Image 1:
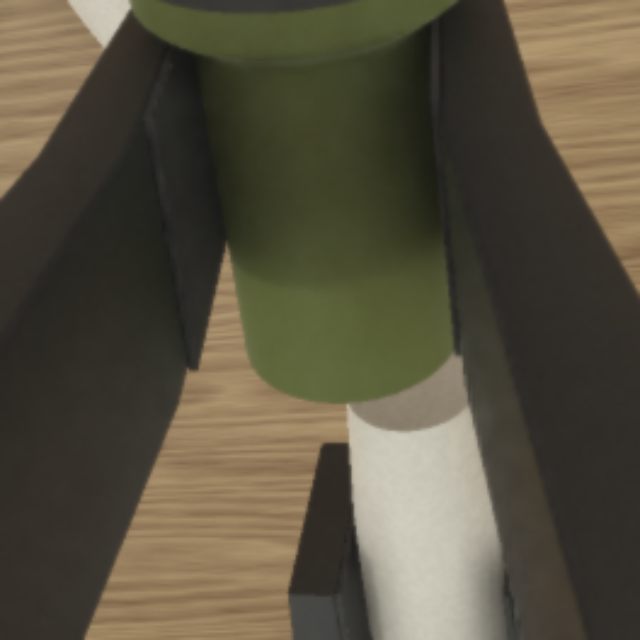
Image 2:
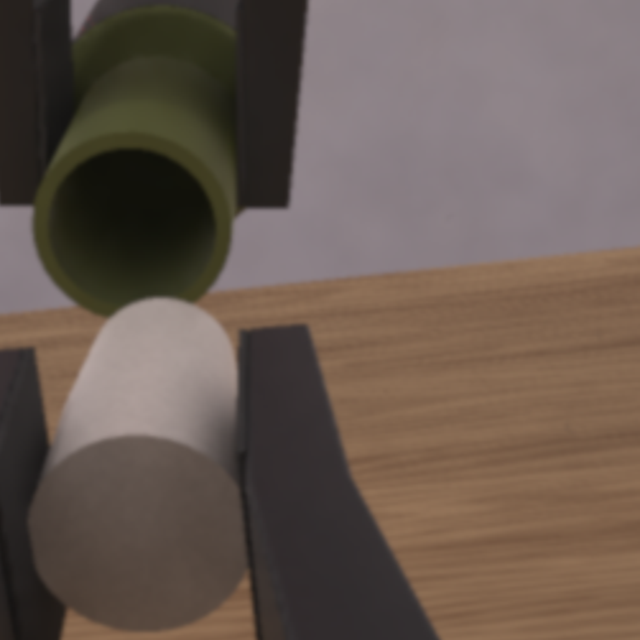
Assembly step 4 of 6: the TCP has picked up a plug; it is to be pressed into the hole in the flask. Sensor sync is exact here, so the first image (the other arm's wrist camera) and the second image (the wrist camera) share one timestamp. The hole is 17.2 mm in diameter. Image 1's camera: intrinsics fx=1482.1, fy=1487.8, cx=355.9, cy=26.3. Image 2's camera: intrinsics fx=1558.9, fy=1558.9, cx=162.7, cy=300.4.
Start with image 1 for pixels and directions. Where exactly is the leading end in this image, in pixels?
(411, 386)
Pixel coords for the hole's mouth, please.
(353, 331)
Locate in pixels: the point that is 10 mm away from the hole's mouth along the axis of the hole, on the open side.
(364, 414)
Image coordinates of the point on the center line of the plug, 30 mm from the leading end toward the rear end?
(442, 598)
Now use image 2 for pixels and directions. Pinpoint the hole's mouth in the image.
(131, 229)
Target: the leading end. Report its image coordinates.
(163, 365)
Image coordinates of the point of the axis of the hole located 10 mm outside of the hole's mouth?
(121, 263)
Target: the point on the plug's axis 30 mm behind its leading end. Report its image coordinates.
(141, 524)
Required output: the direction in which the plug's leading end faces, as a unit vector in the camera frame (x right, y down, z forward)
[0.05, -0.37, 0.93]
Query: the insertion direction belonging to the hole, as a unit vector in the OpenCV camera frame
[0.08, -0.37, 0.92]
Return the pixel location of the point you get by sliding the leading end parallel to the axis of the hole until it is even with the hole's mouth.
(173, 309)
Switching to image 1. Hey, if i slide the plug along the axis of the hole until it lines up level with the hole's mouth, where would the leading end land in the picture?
(398, 274)
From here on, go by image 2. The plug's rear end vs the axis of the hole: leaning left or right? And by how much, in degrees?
Right, 1 deg
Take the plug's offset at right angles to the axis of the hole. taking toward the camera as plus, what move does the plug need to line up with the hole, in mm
+7 mm
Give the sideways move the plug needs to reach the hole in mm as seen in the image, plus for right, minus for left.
-6 mm
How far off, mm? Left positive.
-6 mm
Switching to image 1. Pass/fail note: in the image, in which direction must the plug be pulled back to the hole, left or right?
Left
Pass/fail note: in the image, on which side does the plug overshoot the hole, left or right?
Right
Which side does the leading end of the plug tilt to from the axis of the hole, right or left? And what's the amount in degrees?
Left, 1 deg
